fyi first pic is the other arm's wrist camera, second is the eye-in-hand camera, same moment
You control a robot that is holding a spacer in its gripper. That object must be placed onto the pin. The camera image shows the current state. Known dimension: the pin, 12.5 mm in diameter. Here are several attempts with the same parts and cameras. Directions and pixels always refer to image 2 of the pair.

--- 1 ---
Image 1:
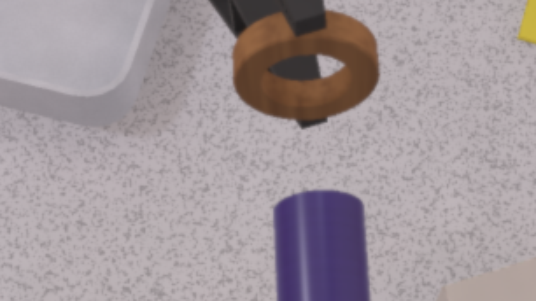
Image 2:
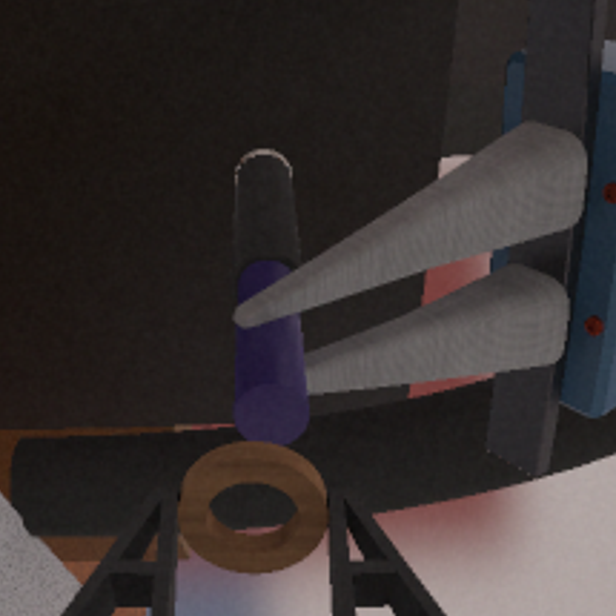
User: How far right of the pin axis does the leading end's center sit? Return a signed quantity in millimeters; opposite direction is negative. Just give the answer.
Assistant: -3.1

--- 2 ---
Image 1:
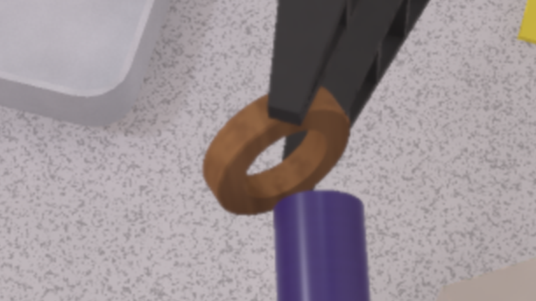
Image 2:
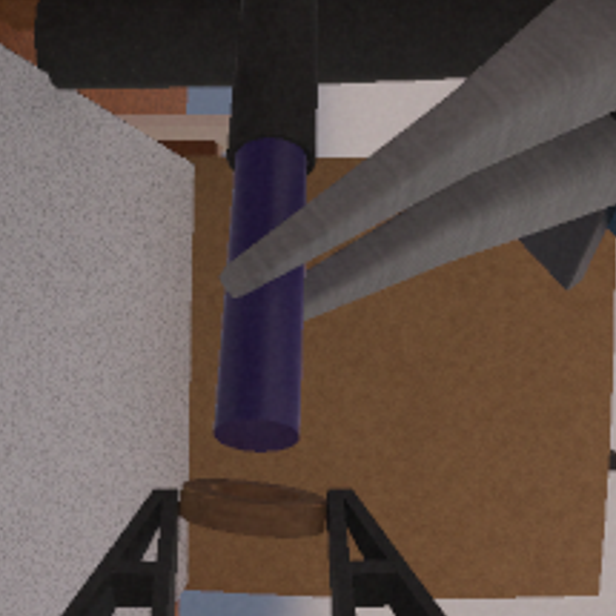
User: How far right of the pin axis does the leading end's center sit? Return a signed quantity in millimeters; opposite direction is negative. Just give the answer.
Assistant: +0.2

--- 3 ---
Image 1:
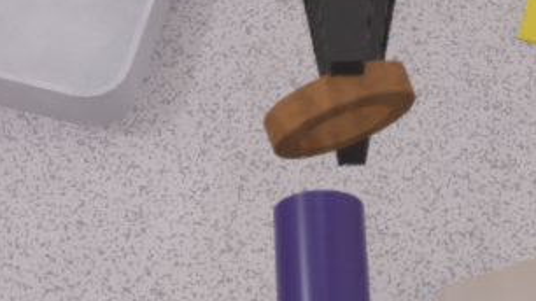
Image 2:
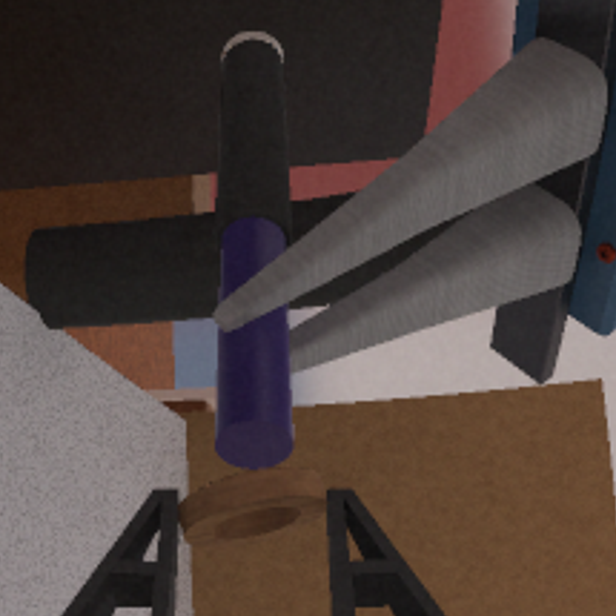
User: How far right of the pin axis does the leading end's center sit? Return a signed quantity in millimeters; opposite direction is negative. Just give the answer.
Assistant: -0.8

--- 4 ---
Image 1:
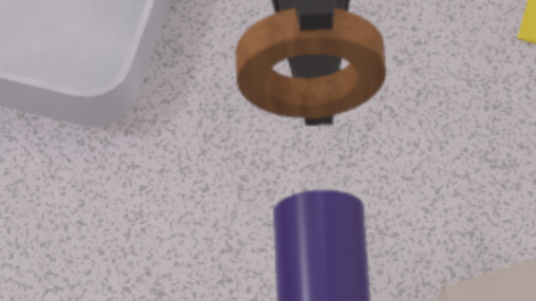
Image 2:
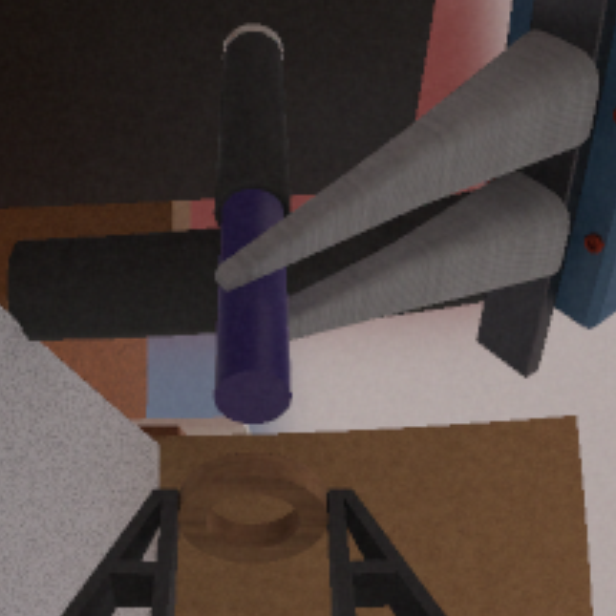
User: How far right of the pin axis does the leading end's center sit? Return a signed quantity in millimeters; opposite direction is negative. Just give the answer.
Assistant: 0.0
